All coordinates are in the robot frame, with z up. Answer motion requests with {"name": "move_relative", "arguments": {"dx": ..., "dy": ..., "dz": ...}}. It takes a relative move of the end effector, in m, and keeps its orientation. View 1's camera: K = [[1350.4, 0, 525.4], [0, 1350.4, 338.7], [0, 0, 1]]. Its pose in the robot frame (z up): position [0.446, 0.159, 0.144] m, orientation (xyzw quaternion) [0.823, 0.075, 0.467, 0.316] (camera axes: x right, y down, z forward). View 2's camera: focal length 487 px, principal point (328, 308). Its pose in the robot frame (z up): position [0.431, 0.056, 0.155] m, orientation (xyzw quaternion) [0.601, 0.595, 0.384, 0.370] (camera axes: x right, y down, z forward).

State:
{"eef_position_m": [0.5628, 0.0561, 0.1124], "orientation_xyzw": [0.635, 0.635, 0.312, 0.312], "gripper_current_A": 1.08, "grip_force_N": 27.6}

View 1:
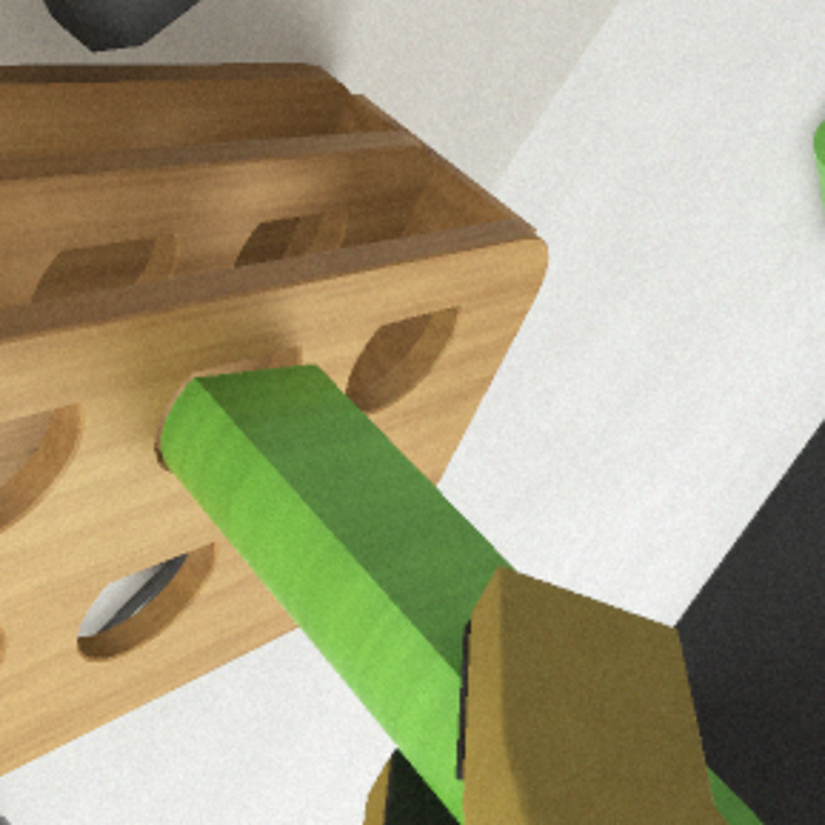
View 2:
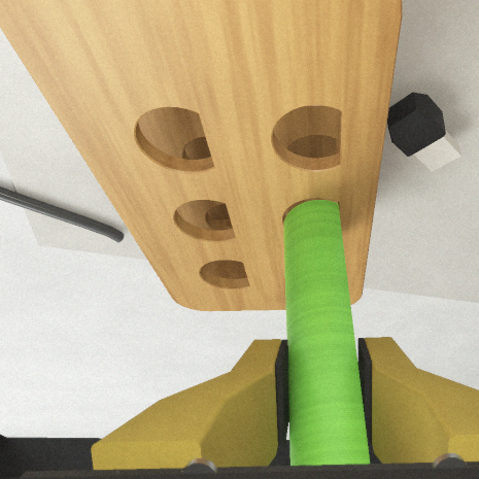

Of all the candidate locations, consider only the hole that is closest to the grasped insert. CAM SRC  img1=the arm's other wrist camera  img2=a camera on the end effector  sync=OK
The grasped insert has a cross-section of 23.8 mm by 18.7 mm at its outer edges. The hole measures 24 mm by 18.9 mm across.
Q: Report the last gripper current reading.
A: 1.08 A

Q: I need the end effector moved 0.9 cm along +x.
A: {"name": "move_relative", "arguments": {"dx": 0.0090, "dy": 0.0000, "dz": 0.0000}}

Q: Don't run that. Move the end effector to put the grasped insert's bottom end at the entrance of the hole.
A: {"name": "move_relative", "arguments": {"dx": 0.0000, "dy": 0.0000, "dz": -0.0022}}
